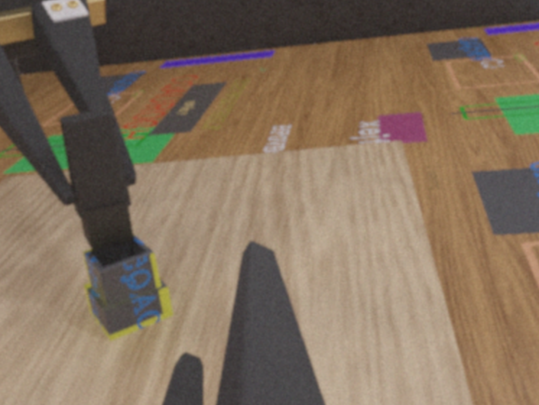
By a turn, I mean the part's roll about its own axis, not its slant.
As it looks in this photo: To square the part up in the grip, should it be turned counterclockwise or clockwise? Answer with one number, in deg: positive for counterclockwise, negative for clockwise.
6.0
